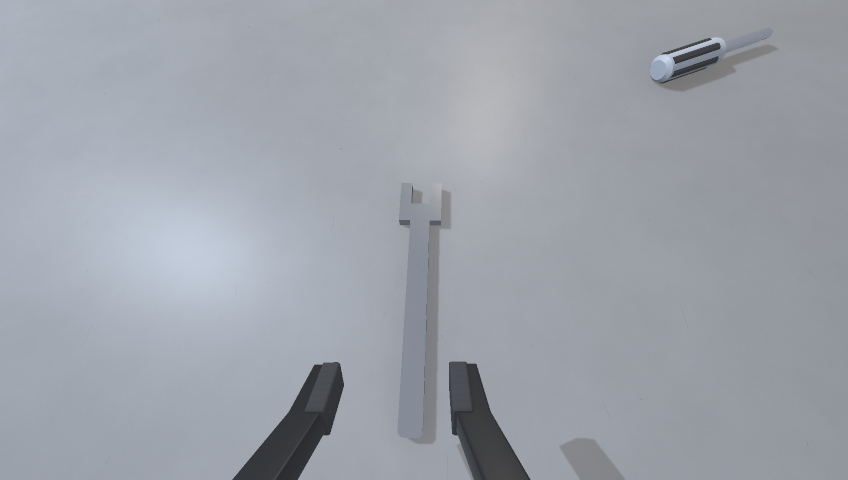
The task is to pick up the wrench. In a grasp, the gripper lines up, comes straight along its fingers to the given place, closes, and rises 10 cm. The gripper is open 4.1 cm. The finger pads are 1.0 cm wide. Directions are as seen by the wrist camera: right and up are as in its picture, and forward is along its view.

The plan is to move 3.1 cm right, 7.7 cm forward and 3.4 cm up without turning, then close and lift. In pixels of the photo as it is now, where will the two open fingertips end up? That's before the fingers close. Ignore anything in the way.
(423, 268) and (488, 267)

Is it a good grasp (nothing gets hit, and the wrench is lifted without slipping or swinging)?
No

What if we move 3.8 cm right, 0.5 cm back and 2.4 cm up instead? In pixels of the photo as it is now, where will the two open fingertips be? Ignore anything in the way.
(440, 313) and (552, 312)

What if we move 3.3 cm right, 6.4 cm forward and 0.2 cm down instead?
(426, 331) and (496, 330)

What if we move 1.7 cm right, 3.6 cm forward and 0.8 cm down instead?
(395, 358) and (477, 357)

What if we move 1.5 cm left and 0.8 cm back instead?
(296, 383) and (409, 382)

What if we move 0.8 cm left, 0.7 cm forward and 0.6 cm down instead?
(328, 381) and (428, 381)

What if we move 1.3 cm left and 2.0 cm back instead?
(288, 399) and (414, 399)
